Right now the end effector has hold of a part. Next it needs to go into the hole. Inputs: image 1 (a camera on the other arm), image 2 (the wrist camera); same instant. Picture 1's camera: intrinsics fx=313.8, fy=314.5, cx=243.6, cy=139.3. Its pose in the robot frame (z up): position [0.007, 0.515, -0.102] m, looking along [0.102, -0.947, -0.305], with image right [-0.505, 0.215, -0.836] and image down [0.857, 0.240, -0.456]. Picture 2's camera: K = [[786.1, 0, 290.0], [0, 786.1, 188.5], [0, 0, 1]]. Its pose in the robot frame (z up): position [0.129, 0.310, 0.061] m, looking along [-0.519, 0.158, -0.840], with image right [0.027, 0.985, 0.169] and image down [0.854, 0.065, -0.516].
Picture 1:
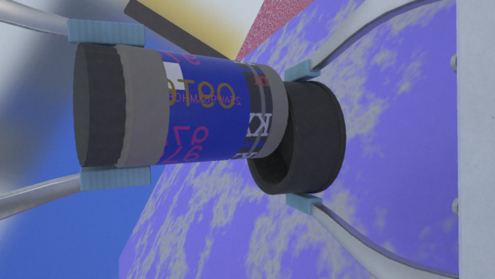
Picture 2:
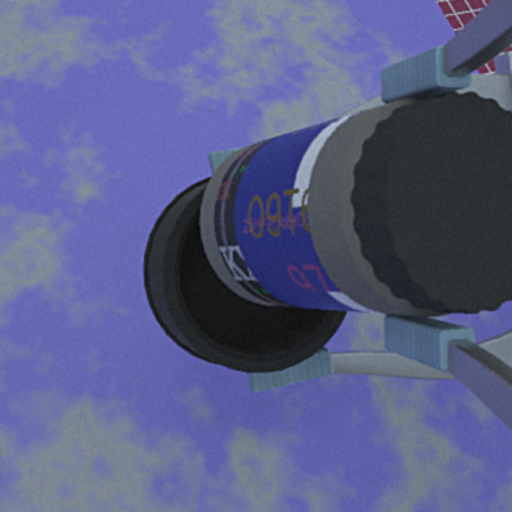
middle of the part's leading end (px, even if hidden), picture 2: (272, 222)
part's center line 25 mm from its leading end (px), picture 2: (314, 218)
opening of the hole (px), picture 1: (266, 137)
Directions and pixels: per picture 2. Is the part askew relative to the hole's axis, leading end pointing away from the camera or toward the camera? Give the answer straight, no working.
toward
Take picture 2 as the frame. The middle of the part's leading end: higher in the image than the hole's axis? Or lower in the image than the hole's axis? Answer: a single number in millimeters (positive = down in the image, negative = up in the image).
-15.3
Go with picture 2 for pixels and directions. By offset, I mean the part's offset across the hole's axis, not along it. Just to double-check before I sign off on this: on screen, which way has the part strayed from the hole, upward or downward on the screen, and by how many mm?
Upward, 15.3 mm
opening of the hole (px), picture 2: (263, 270)
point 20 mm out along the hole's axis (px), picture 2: (284, 272)
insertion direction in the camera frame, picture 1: [0.92, -0.01, 0.40]
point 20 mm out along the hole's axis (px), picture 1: (234, 138)
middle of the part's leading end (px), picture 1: (259, 111)
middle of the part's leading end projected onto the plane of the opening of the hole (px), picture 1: (269, 111)
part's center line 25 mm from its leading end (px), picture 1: (221, 110)
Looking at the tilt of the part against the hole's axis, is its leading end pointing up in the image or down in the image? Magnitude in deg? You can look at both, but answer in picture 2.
1° down
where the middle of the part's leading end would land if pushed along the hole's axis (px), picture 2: (266, 223)
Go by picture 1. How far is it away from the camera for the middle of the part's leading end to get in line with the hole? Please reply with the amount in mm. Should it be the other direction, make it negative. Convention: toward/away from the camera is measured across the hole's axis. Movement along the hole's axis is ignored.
3.0
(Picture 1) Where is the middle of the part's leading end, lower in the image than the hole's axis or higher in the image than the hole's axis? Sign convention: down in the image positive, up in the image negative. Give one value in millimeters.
-15.0
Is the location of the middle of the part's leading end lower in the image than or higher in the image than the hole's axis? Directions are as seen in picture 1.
higher
